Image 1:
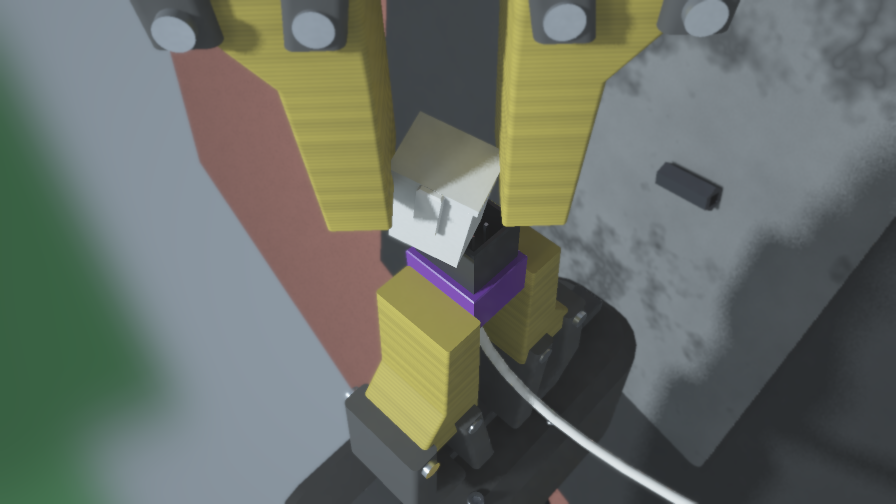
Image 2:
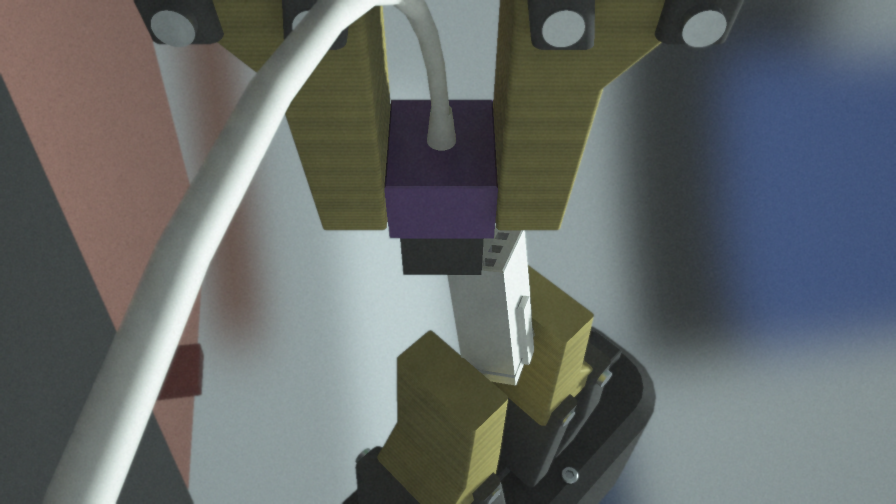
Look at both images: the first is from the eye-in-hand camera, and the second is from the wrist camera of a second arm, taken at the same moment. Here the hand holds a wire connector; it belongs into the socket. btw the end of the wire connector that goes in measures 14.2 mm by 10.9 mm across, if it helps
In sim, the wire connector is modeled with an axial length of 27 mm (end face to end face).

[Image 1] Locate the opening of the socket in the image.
(466, 216)
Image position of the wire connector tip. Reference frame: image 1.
(435, 228)
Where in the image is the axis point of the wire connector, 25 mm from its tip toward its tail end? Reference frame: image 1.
(447, 167)
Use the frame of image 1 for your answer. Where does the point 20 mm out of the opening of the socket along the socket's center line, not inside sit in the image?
(465, 142)
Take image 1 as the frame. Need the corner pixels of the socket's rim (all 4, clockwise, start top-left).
(420, 213), (459, 183), (512, 219), (473, 251)
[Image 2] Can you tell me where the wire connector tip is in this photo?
(485, 245)
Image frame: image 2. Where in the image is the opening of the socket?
(442, 238)
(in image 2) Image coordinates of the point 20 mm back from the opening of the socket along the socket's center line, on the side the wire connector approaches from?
(443, 300)
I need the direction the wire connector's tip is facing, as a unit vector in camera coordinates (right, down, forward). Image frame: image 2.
[-0.13, -0.81, -0.57]
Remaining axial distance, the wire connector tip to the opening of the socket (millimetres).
3 mm
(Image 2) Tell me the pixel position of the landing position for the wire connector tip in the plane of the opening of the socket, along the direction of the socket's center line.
(486, 235)
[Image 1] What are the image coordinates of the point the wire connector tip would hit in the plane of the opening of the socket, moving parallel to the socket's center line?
(435, 237)
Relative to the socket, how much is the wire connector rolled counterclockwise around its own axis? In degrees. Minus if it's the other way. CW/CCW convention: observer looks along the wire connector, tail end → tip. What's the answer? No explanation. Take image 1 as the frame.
19
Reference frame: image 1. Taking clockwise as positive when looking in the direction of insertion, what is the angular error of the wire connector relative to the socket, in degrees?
-19°
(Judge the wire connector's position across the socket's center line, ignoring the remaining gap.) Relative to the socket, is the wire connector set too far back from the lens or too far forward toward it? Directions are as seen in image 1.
Too far forward toward the lens, 5 mm.
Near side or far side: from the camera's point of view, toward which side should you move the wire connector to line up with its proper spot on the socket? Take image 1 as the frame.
Far side
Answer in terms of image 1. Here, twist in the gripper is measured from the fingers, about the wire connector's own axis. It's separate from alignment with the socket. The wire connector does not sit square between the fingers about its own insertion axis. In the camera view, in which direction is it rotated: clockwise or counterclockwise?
Clockwise
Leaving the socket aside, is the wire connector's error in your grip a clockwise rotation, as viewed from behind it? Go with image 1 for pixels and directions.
Yes
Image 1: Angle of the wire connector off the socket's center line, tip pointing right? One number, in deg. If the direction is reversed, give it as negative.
-6
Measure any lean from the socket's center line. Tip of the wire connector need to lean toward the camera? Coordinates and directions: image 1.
Yes
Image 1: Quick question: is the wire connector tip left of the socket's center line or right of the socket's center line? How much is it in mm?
left, 6 mm
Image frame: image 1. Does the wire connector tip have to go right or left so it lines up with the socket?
right
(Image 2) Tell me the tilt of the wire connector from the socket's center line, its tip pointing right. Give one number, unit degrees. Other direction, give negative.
-8
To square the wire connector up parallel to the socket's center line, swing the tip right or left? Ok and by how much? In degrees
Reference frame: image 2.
right, 8 degrees
